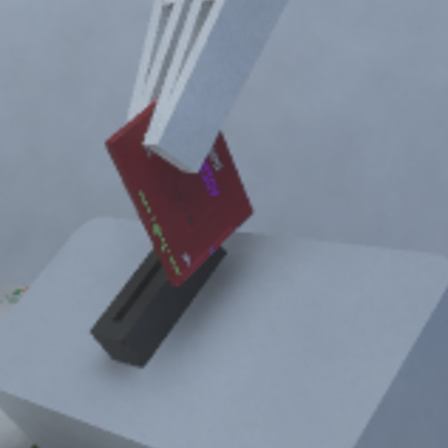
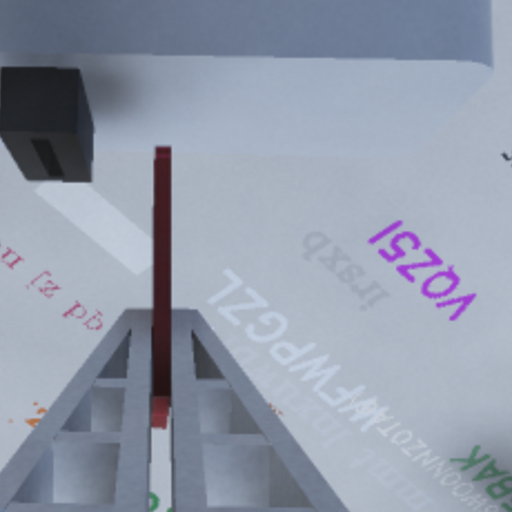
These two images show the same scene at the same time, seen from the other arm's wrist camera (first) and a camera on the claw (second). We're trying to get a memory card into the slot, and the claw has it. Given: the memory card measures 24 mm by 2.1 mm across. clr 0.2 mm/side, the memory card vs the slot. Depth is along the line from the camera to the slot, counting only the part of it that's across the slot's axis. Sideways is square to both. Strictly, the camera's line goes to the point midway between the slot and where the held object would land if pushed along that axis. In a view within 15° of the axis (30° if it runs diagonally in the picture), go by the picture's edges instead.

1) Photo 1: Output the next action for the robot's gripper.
Tilt the memory card's tail end 9 deg left and 4 deg to the near side, pivoting on its leading end. Shift the memory card 14.0 mm left and 10.8 mm to the far side. Then push it straight in.
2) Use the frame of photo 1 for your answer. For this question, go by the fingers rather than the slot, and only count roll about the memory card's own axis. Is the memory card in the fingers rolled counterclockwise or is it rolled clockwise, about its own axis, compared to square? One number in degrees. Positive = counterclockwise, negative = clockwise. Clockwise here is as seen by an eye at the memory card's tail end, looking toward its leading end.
-1
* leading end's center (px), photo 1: (214, 248)
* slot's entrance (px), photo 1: (149, 277)
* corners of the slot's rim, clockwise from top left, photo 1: (177, 234), (185, 235), (119, 322), (111, 320)
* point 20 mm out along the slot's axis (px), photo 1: (98, 209)
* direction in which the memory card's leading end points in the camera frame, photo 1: [0.38, 0.78, 0.50]
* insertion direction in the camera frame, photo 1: [0.50, 0.67, 0.55]
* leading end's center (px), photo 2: (161, 179)
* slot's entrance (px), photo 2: (48, 159)
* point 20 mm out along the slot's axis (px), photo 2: (42, 297)
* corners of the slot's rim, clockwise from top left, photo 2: (30, 139), (49, 139), (65, 176), (48, 176)
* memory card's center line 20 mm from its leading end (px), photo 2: (160, 322)
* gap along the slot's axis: 3.9 mm
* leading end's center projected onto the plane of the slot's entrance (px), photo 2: (162, 151)
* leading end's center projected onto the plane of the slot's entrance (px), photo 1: (223, 261)
